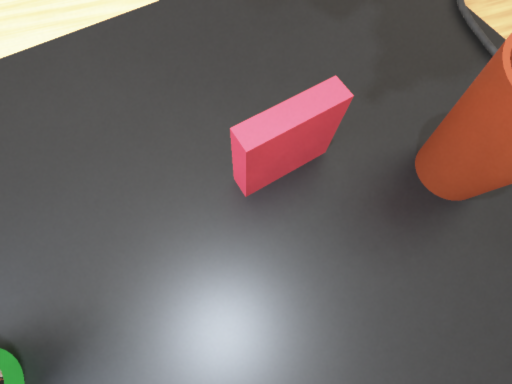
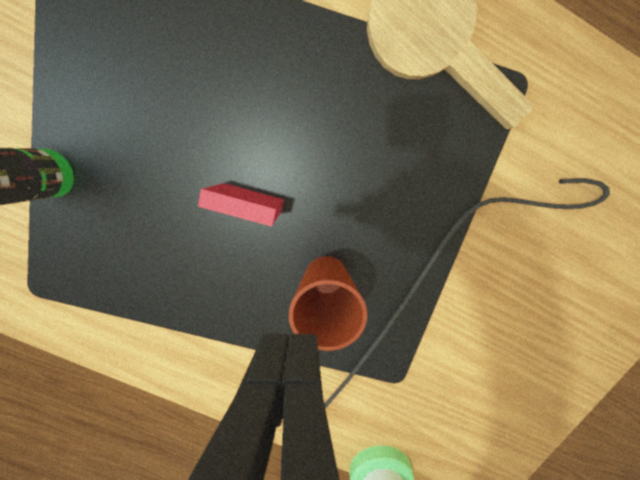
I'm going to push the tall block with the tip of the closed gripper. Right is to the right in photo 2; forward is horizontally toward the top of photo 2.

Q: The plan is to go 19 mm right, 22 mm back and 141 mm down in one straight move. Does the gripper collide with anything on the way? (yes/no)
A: no
